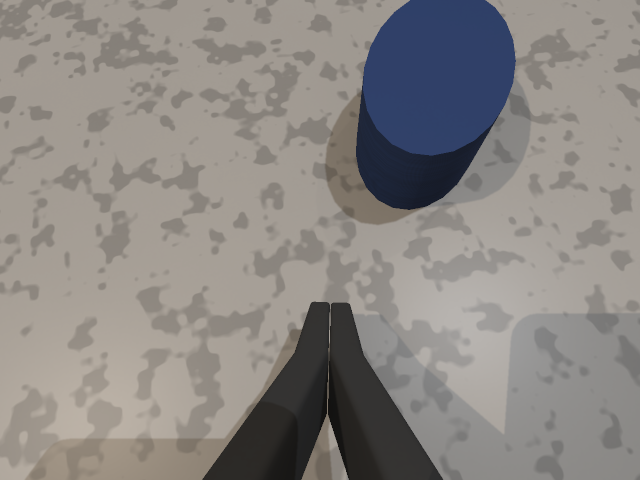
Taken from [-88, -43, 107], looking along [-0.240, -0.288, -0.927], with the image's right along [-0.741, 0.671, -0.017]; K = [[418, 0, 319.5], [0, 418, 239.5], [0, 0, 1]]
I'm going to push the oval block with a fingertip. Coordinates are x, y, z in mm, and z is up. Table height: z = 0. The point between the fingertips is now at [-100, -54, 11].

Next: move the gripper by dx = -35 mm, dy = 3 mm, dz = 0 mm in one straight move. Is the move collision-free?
Yes

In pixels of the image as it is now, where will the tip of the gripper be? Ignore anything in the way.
[442, 245]
